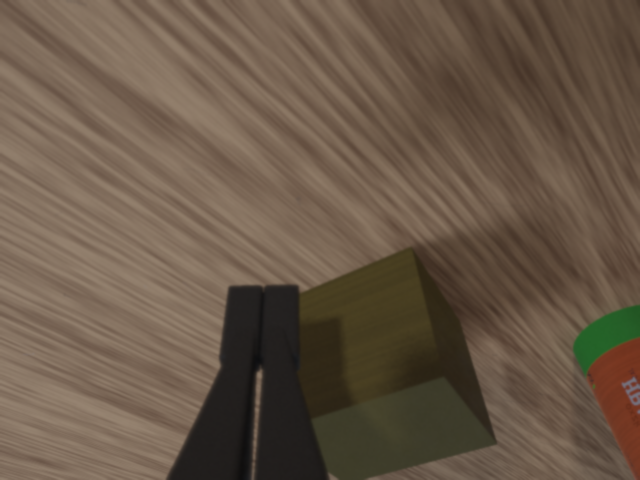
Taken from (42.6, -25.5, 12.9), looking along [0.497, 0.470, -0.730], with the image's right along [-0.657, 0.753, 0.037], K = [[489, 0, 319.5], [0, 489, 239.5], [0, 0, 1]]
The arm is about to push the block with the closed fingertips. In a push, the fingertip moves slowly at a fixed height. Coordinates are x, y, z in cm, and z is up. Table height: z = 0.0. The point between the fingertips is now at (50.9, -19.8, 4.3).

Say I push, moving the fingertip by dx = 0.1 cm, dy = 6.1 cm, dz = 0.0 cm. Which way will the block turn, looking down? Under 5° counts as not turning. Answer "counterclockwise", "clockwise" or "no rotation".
clockwise

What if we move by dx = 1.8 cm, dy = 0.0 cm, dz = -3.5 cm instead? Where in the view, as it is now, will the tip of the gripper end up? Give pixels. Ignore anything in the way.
(236, 242)

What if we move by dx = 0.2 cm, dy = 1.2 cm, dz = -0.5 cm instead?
(294, 299)

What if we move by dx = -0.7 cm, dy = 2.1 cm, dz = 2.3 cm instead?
(345, 381)
